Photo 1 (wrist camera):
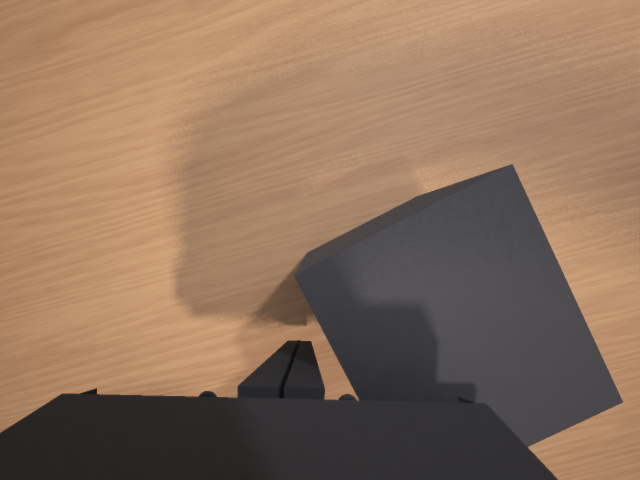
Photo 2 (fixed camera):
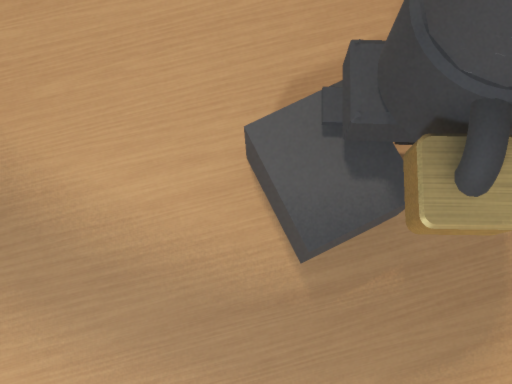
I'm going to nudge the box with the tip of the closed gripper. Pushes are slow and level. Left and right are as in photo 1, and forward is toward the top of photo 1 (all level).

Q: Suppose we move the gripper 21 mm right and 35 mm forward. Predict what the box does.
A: It slides, and turns clockwise by about 30° (seen from above).

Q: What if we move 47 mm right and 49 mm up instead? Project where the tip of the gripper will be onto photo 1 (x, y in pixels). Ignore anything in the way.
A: [449, 437]

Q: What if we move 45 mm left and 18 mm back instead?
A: [211, 379]

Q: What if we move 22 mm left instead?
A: [255, 344]

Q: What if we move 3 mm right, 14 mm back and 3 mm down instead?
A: [306, 368]
